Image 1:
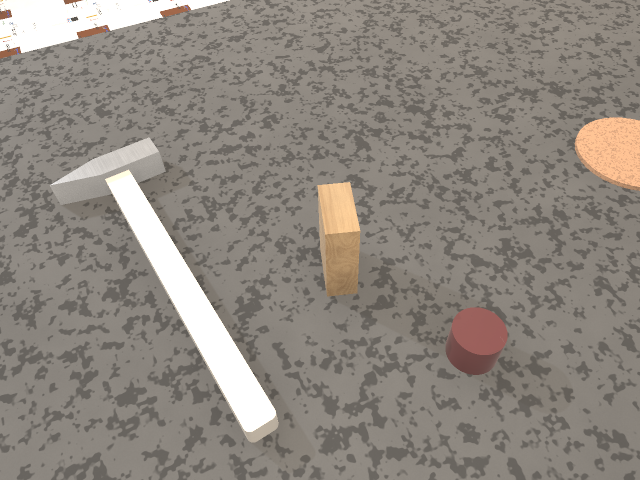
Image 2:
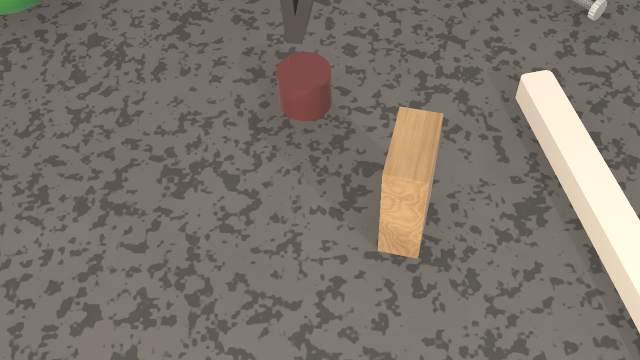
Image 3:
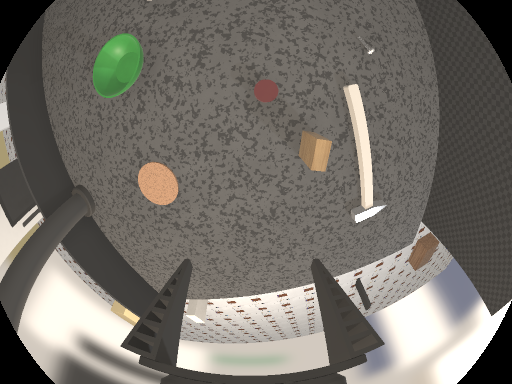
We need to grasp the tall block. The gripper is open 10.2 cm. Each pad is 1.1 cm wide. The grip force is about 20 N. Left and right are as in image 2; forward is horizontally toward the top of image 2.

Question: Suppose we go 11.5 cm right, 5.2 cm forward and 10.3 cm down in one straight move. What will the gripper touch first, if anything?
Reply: Nothing
